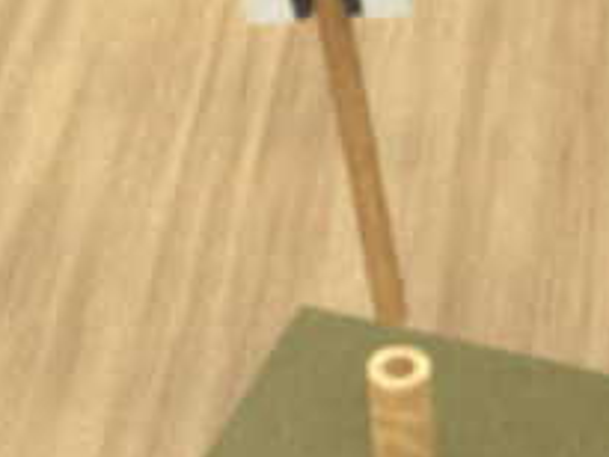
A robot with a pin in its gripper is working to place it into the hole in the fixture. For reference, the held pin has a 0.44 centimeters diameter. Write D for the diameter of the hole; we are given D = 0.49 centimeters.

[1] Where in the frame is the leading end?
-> (392, 316)

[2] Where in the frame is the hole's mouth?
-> (398, 367)

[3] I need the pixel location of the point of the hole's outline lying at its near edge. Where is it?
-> (399, 378)

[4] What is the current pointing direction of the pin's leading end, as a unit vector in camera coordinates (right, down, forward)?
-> [0.15, 0.79, 0.60]

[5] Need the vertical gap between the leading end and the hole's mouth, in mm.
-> 11.5

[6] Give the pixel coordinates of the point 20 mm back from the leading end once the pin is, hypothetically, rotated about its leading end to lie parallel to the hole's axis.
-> (383, 200)

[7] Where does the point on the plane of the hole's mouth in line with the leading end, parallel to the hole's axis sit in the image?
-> (396, 379)

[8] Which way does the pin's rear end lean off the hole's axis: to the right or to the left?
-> Left

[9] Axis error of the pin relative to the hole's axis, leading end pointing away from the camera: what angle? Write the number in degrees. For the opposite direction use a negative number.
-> -4

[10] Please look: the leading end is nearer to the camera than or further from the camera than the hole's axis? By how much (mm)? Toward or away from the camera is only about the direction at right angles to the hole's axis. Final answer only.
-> 2.6 mm nearer
